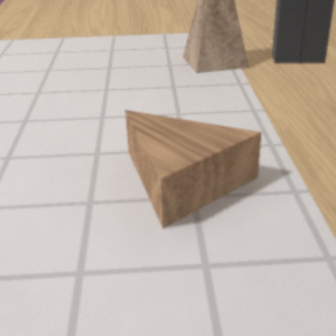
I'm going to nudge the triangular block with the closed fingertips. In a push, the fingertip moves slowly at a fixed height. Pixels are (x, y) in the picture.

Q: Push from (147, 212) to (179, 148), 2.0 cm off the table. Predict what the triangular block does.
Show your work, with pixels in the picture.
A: In the picture, it goes mostly up.
The center of mass is at (181, 160). Projected to the push's height, it's at (181, 147).
The push's line passes through the center of mass.
Pushing up, through the center of mass, slides it with almost no turn.
Answer: It slides along with almost no turn.
